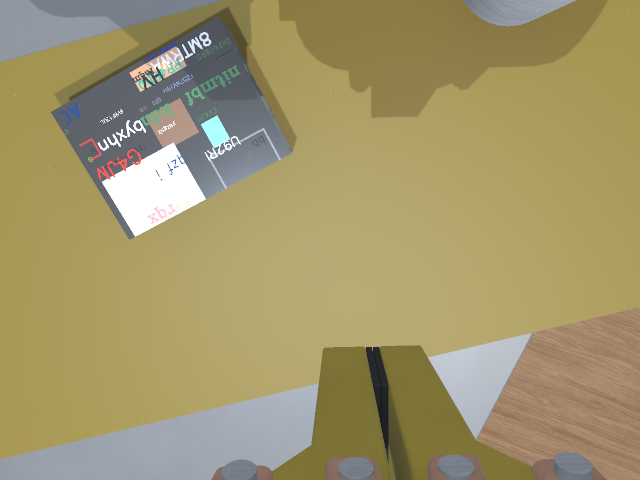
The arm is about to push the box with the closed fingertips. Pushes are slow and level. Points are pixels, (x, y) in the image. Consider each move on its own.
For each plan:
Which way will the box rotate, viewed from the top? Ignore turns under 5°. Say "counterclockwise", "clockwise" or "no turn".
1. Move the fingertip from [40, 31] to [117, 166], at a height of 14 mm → counterclockwise
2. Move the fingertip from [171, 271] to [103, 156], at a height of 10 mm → clockwise
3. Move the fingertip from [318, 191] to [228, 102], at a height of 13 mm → counterclockwise
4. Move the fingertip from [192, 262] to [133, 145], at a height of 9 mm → clockwise
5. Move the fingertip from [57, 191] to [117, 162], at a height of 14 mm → no turn
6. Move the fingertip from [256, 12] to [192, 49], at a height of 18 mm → counterclockwise
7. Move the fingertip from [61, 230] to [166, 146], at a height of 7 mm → no turn
